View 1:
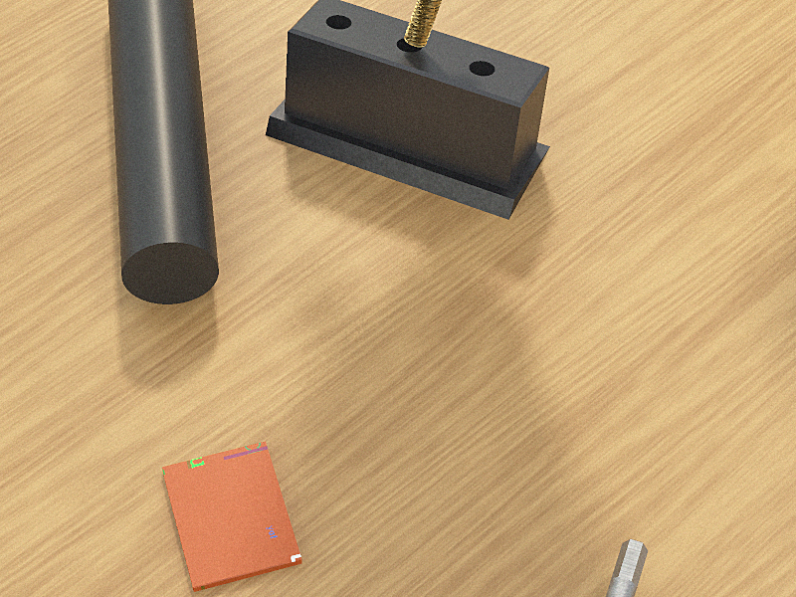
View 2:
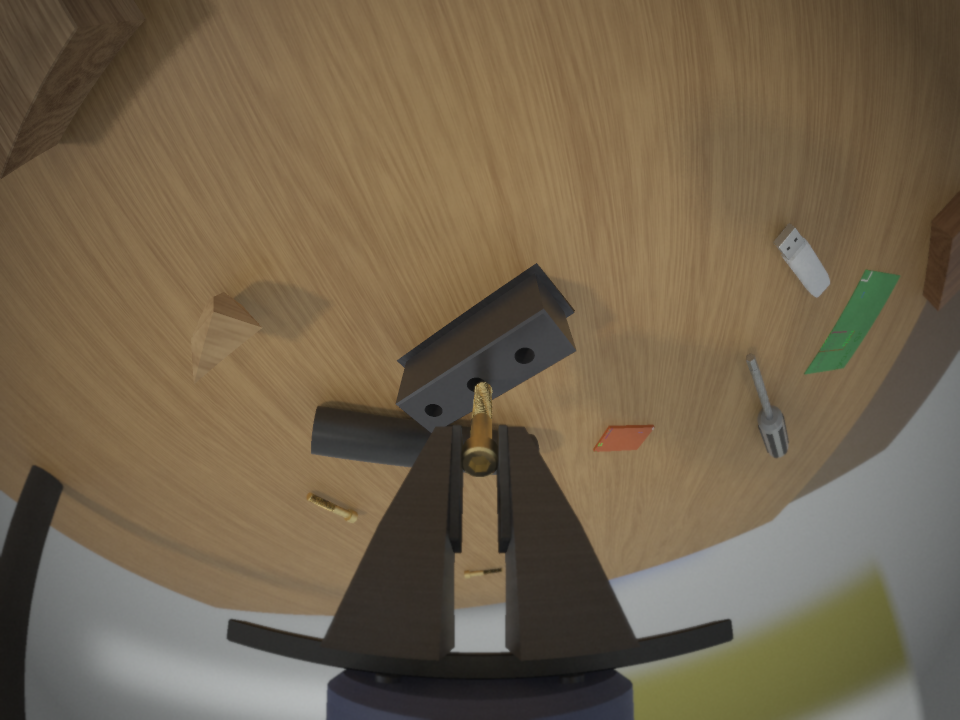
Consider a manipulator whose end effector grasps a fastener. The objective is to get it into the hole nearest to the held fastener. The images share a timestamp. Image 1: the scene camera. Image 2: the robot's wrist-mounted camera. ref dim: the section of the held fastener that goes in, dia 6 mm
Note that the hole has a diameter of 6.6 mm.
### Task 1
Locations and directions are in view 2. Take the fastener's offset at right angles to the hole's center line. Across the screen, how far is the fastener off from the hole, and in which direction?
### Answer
2 mm to the right
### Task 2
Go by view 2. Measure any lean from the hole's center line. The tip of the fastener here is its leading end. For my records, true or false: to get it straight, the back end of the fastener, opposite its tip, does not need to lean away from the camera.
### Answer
False
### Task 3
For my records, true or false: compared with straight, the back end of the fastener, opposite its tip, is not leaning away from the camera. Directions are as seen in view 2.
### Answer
True
